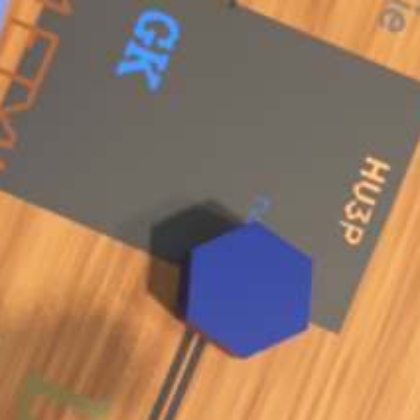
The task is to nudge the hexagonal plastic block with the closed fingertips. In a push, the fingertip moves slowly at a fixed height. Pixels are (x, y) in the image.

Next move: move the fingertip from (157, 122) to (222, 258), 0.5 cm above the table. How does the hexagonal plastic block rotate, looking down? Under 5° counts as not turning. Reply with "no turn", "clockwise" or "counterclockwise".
no turn
